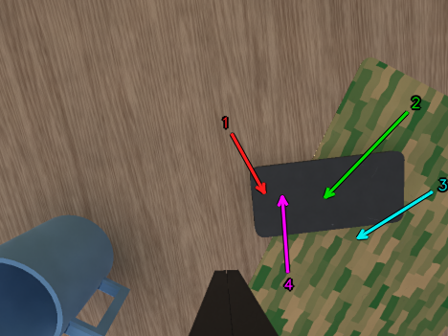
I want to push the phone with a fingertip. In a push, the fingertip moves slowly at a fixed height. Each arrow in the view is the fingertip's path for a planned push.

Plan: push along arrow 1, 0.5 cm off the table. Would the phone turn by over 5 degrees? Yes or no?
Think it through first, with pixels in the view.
The push goes from (232, 134) to (264, 192).
In the view, it goes mostly down.
The center of mass is at (326, 194).
The push's line passes left of the center of mass.
Pushing down, left of the center of mass, turns it counterclockwise.
Answer: Yes
